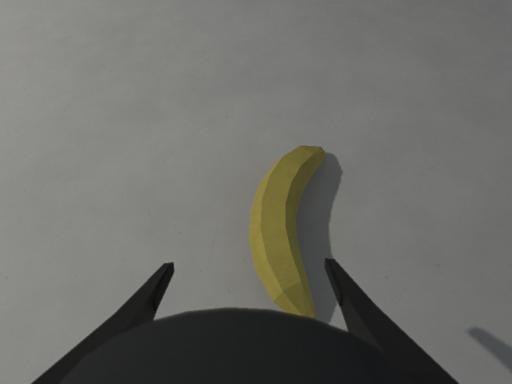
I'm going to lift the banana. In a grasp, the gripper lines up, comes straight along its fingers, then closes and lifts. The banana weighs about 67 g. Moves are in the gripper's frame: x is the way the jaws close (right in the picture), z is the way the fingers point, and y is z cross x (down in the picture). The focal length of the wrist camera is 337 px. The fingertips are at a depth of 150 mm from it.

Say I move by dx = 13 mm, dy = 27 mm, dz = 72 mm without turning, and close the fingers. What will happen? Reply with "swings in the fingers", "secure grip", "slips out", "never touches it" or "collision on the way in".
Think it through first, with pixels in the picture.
Open fingertips: [222, 249] and [322, 246]
Their height above the table: 7 mm
Way in: clear.
The fingers overlap it by 30 mm from their tips.
Width at the pads: 31 mm
Once gripped, the pads press on it about 5° from head-on.
Weight: about 67 g
Center of mass: [283, 214]
The pads can hold that.
Answer: secure grip
